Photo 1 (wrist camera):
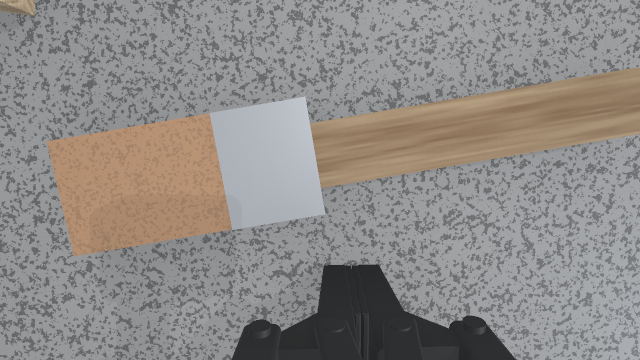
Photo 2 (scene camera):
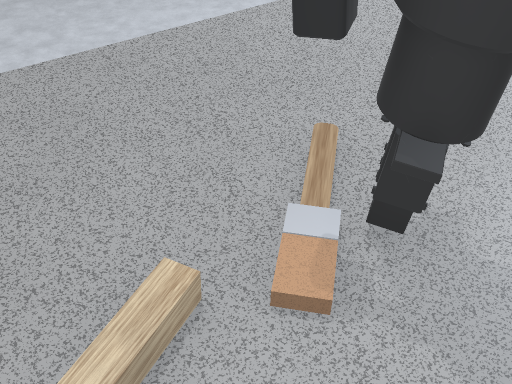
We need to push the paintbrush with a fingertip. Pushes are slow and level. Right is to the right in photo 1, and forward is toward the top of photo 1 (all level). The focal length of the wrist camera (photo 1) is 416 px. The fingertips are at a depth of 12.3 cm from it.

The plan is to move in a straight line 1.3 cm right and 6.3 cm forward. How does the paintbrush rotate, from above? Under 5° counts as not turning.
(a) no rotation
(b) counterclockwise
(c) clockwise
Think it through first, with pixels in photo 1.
The push goes from (351, 301) to (398, 85).
In photo 1, it goes mostly up.
The center of mass is at (321, 154).
The push's line passes right of the center of mass.
Pushing up, right of the center of mass, turns it counterclockwise.
Answer: b
